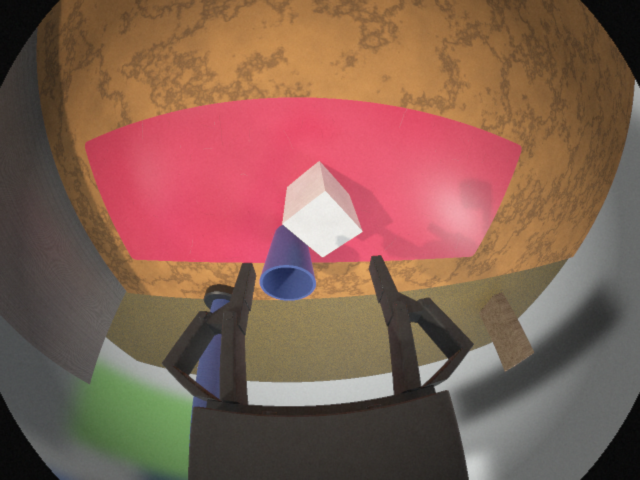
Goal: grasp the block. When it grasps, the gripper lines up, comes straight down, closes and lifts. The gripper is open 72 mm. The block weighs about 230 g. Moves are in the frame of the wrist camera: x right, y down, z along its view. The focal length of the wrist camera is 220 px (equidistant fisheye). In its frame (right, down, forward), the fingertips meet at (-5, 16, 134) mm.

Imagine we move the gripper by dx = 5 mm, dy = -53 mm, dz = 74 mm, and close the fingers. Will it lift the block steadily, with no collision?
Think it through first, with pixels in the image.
Open fingertips: (282, 203) and (357, 199)
Their height above the table: 67 mm
Way in: clear.
The fingers overlap it by 12 mm from their tips.
They meet a corner or a slope.
That's too steep for friction to hold.
Answer: No
